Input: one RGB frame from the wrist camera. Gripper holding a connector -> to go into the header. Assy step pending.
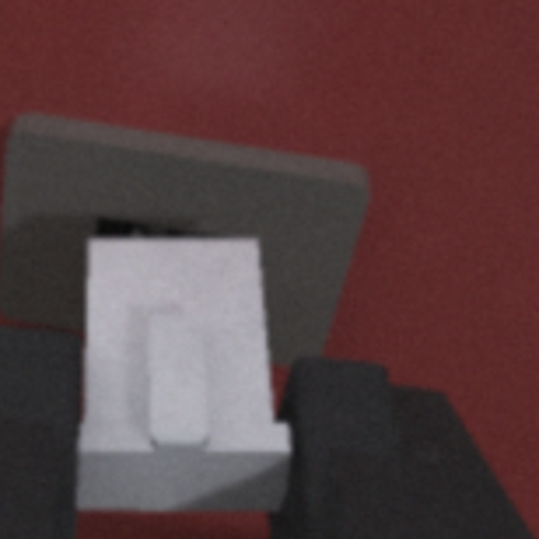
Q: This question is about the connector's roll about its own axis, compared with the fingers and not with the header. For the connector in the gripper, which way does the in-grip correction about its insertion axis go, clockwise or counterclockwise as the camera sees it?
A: clockwise

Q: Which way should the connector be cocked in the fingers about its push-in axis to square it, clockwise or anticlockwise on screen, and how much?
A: clockwise, 8°

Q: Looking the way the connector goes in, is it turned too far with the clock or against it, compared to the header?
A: Against it

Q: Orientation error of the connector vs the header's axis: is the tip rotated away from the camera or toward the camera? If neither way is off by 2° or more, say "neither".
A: neither

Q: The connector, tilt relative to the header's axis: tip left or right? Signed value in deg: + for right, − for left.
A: -7

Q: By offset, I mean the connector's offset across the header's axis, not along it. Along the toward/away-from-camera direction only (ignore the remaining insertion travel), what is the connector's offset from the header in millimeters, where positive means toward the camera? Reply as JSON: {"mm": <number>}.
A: {"mm": 5.1}

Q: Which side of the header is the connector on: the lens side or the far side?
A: the lens side
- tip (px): [172, 264]
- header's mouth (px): [170, 256]
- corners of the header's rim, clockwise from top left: [96, 215], [255, 241], [242, 295], [89, 270]
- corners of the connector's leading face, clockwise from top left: [89, 237], [256, 235], [253, 290], [91, 291]
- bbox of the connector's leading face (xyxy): [89, 235, 256, 291]
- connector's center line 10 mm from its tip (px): [176, 383]
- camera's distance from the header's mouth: 10.5 cm
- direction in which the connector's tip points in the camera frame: [0.07, -0.71, 0.71]
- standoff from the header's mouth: 5.8 mm
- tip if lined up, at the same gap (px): [161, 316]
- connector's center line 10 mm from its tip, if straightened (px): [155, 381]
